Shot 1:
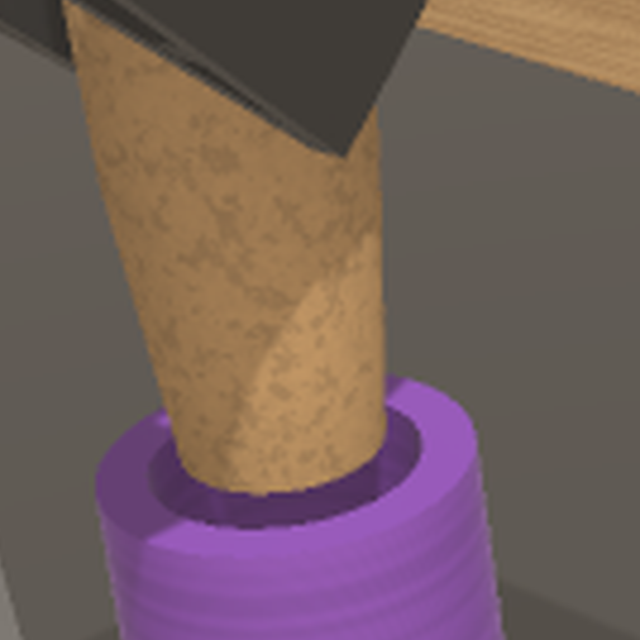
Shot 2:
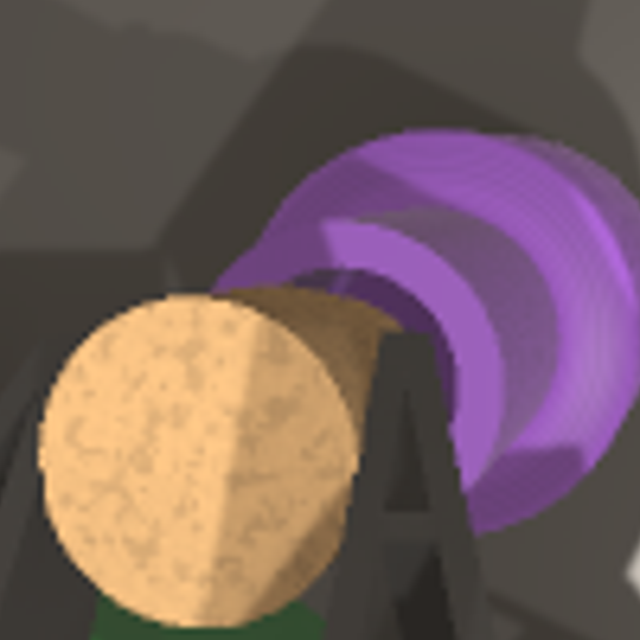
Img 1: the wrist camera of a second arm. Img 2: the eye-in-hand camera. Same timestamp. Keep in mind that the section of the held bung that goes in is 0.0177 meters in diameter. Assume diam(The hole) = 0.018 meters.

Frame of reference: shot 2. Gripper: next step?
It's lined up and straight, so push it straight in.
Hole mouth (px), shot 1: (284, 458)
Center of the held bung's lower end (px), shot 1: (282, 441)
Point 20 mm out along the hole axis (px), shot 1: (239, 175)
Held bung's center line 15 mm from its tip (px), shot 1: (249, 230)
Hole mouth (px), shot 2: (340, 386)
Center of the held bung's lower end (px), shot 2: (337, 386)
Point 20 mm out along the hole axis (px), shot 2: (279, 419)
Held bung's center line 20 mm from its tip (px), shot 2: (275, 420)
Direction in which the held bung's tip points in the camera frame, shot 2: [0.00, -0.14, 0.99]
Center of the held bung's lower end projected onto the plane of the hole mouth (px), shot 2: (340, 385)
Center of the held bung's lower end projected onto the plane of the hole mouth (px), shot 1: (285, 457)

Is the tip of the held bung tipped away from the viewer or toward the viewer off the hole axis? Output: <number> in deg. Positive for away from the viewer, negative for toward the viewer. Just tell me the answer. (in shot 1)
0
